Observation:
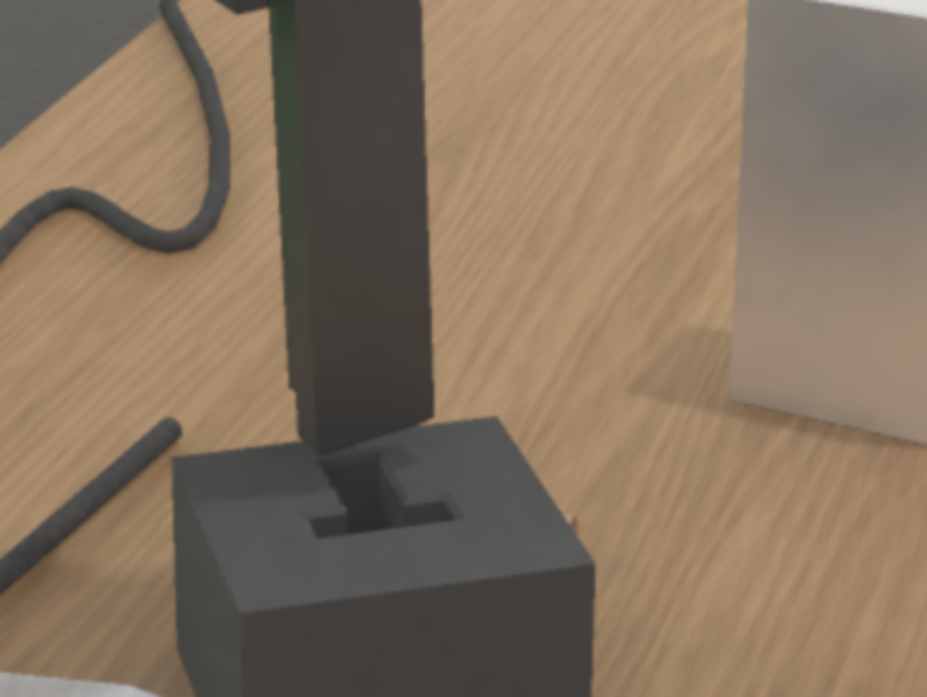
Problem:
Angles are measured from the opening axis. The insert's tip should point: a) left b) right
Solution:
a

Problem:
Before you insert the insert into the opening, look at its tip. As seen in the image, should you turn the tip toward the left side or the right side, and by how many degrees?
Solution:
The left side, 2 degrees

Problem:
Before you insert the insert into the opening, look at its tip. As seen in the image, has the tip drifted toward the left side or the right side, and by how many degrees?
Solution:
The right side, 2 degrees

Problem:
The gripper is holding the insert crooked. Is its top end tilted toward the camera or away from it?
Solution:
toward

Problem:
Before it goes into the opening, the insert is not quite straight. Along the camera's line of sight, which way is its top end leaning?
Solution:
Toward the camera

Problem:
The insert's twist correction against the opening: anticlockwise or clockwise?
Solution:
The twist correction is clockwise.

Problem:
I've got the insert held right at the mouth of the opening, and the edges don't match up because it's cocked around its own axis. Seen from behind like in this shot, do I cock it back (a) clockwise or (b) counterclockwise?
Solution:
a

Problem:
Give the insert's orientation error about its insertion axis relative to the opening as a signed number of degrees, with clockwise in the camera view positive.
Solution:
-14°

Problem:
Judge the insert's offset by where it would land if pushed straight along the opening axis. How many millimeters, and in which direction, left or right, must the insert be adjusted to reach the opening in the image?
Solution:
4 mm, right

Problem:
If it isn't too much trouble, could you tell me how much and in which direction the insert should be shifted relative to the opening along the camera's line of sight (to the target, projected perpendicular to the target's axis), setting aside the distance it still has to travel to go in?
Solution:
13 mm toward the camera

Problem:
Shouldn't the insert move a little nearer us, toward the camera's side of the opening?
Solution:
Yes

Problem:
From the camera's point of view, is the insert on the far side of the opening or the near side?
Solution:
The far side
